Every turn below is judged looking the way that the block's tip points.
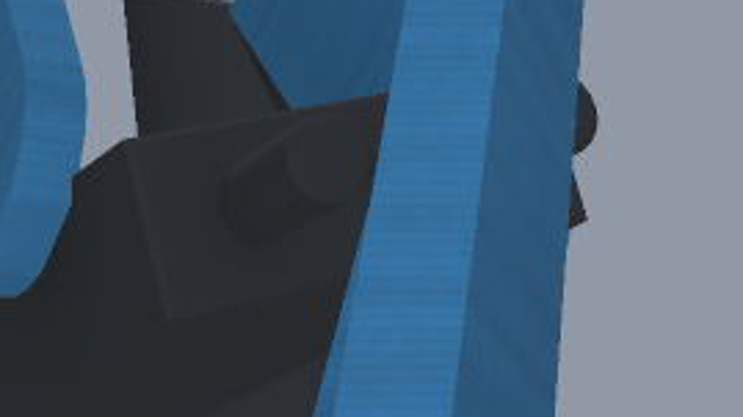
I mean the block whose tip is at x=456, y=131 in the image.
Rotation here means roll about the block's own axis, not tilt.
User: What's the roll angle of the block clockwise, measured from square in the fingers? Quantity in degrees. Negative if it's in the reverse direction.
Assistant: 18

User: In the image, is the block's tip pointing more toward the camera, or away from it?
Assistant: Toward
